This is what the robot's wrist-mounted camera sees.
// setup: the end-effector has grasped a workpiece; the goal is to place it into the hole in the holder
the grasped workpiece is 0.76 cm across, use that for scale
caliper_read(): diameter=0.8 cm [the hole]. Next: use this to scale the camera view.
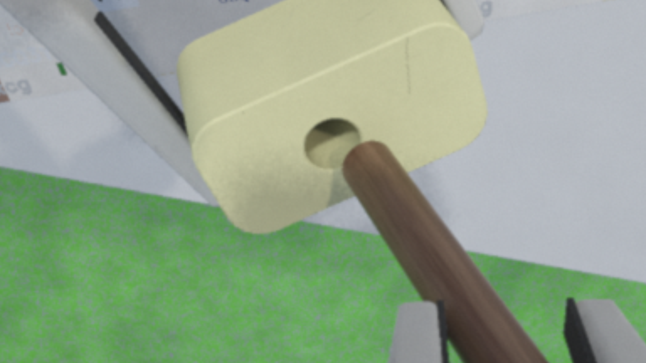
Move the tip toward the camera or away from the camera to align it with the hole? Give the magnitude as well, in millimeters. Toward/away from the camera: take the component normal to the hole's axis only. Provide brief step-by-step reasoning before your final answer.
Tip at (367, 164), hole at (333, 145)
Gap along the axis ≈ 2.1 mm
Pushed straight in, it lands at (363, 156)
Its miss has a component of 22.7 px away from the camera
Scale that way ≈ 6.08 px/mm
Offset = 22.7 / 6.08 = 3.7 mm
Final answer: toward, 3.7 mm
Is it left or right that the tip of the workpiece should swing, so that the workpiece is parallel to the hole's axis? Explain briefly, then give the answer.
Tip at (367, 164)
30 mm back along its center line: (460, 299)
If it were straight, that would be at (433, 306)
The difference has a component of 28.0 px right
At about 8.77 px/mm, that's 28.0 / 8.77 = 3.2 mm
Its tail end leans asin(3.2 / 30) = 6° that way, so its tip points left
Final answer: right
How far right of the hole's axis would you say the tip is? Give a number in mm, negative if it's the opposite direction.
3.2
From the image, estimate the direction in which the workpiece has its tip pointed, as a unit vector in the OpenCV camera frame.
[-0.38, -0.64, 0.66]
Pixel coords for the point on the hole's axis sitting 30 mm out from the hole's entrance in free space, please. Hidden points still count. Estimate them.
(392, 284)
